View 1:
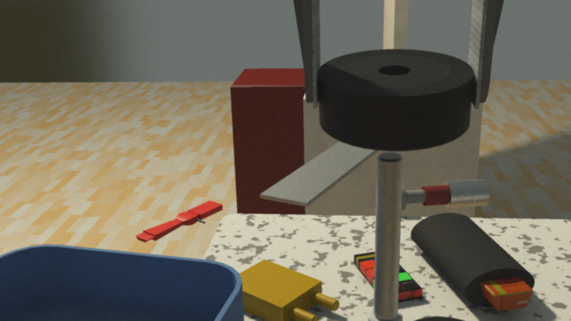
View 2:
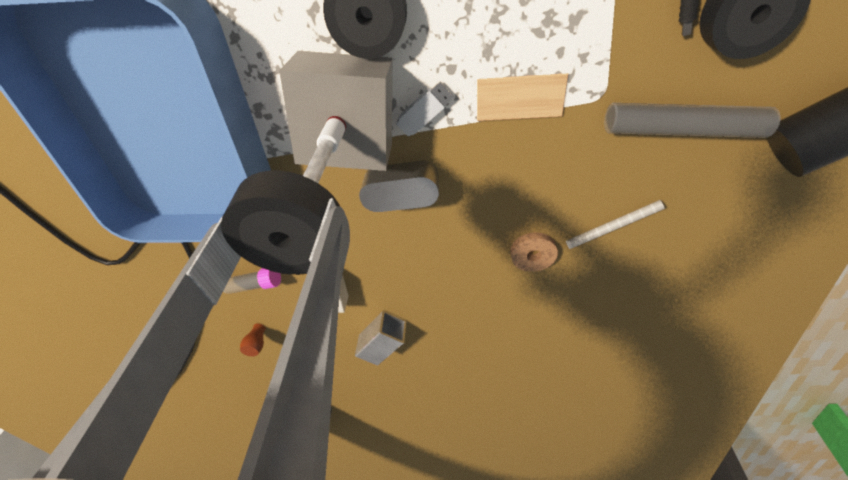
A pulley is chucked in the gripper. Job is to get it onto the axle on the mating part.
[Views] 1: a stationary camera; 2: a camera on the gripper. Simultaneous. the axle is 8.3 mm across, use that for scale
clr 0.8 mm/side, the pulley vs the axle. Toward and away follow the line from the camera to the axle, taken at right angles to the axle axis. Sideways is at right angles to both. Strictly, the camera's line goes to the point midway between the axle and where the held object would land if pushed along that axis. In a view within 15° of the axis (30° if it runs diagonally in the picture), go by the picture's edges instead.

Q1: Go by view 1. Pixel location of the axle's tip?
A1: (390, 155)
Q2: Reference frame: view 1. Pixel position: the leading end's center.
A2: (393, 121)
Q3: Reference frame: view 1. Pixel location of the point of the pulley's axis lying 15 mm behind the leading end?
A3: (394, 76)
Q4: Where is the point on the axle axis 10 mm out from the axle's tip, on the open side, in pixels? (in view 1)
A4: (390, 125)
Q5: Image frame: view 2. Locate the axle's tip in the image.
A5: (298, 205)
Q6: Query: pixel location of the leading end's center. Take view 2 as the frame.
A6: (290, 211)
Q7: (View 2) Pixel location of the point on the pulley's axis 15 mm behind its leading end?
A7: (281, 236)
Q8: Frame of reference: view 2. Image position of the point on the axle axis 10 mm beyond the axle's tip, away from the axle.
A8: (292, 218)
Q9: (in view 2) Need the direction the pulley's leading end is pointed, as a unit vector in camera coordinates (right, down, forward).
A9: [0.04, -0.73, 0.68]
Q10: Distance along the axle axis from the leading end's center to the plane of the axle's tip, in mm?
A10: 10.3 mm
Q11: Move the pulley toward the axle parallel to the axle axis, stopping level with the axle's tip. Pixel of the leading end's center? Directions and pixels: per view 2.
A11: (297, 198)
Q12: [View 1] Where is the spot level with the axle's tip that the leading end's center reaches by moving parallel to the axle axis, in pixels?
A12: (392, 152)
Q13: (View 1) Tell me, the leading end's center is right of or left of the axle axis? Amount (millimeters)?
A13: right, 0.7 mm
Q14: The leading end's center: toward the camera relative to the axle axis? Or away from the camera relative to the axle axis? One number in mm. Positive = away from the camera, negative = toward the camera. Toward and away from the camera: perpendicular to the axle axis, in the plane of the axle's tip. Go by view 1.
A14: 3.7
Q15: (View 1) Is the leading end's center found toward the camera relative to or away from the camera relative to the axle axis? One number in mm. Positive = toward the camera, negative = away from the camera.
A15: -3.7
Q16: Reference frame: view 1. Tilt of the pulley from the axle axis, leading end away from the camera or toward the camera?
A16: away
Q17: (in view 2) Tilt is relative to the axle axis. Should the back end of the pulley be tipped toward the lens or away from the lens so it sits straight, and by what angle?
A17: Toward the lens, 5°
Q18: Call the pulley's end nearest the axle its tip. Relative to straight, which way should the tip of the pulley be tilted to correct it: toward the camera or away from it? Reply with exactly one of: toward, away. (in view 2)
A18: away
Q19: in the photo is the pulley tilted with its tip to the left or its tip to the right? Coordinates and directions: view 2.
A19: left
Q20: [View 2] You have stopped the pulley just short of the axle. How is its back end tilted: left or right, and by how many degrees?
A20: Right, 4°
